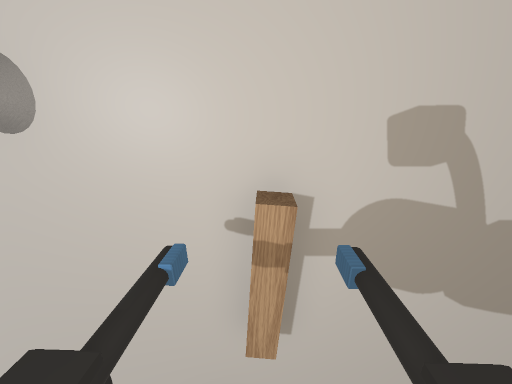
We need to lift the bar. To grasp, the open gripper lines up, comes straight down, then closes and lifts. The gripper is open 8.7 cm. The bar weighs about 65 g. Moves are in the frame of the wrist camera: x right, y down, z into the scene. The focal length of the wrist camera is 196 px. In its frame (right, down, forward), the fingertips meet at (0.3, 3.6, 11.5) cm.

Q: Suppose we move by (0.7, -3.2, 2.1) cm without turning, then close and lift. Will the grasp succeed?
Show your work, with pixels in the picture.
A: Open fingertips: (207, 198) and (333, 197)
Their height above the table: 1.6 cm
Way in: clear.
The fingers overlap it by 1.1 cm from their tips.
Width at the pads: 2.6 cm
Once gripped, the pads press on it head-on.
Weight: about 65 g
Center of mass: (267, 280), 7.3 cm horizontally from the middle of where it's gripped
The pads can hold that.
Answer: Yes
